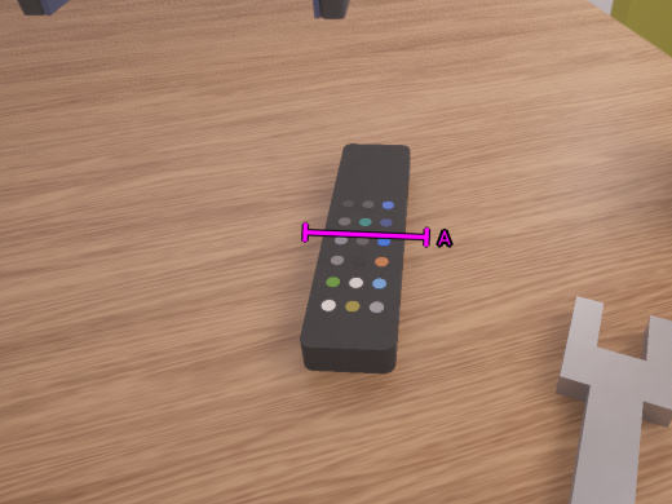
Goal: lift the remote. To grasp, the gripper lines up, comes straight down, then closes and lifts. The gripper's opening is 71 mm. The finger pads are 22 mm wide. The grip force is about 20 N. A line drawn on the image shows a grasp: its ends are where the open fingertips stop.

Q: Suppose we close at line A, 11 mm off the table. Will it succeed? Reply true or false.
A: true
